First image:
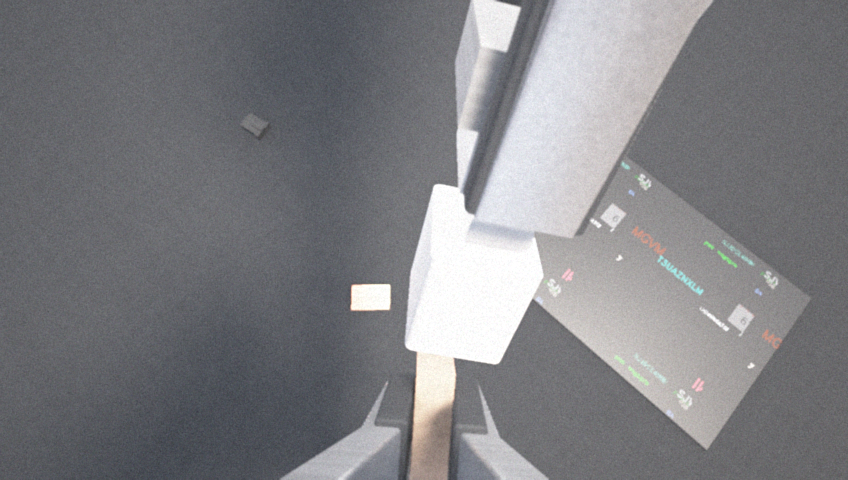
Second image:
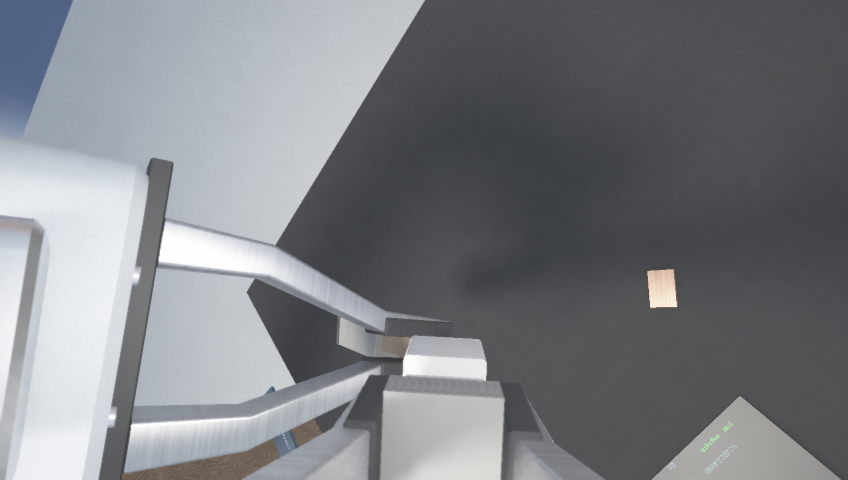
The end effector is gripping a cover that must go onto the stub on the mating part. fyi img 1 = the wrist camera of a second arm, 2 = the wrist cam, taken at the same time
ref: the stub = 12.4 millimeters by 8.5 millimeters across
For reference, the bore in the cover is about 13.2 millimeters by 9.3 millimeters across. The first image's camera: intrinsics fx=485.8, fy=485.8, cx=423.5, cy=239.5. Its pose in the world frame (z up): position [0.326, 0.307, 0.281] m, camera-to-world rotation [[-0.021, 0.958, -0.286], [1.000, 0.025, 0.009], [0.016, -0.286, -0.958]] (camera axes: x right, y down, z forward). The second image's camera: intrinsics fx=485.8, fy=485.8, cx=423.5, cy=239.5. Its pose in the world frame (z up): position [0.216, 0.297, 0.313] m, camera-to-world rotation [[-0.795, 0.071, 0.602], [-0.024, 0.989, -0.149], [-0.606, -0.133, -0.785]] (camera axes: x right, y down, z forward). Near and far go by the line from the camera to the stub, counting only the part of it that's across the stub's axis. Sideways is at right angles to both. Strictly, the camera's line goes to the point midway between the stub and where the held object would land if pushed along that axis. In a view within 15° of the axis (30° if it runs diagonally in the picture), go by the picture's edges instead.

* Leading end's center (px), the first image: (452, 313)
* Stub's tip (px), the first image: (435, 360)
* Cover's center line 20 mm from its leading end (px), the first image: (477, 244)
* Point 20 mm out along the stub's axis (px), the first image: (441, 278)
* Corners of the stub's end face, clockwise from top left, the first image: (417, 348), (452, 350), (455, 374), (417, 372)
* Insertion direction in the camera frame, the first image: [-0.06, 0.98, 0.21]
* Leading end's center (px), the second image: (444, 366)
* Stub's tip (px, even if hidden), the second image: (440, 353)
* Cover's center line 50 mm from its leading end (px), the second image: (442, 429)
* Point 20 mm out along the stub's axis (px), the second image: (466, 360)
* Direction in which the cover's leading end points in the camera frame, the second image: [0.06, -0.04, 1.00]
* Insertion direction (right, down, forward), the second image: [-0.41, 0.09, 0.91]
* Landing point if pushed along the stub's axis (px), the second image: (427, 360)
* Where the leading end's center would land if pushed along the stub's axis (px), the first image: (447, 370)
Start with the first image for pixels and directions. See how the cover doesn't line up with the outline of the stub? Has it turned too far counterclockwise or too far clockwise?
counterclockwise
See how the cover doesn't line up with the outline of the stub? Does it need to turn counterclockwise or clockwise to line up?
clockwise
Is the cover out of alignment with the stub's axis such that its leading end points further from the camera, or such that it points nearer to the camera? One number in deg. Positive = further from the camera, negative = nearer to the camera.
26.4
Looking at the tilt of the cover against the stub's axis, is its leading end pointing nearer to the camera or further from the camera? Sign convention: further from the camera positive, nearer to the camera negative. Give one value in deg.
26.4
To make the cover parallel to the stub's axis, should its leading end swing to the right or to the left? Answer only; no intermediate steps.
Right
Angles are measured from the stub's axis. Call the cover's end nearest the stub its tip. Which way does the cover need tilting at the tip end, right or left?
Right
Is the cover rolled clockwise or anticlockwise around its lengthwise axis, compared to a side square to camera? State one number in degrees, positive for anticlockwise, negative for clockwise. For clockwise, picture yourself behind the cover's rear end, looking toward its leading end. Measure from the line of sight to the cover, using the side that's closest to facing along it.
15.4
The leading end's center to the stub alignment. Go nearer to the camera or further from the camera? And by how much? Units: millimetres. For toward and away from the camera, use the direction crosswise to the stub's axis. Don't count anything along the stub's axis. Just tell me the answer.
Further, 5 mm
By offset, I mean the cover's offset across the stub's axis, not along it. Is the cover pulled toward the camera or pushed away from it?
pulled
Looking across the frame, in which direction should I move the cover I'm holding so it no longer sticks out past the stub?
To the left.
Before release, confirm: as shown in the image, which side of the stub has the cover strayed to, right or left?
Right
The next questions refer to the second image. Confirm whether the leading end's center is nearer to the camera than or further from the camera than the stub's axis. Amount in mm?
Nearer, 4 mm
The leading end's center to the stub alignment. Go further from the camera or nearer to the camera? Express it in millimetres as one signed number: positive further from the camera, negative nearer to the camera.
4
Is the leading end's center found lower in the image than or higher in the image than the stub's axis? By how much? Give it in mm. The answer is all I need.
Lower, 4 mm
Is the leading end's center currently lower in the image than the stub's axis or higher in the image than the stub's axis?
Lower
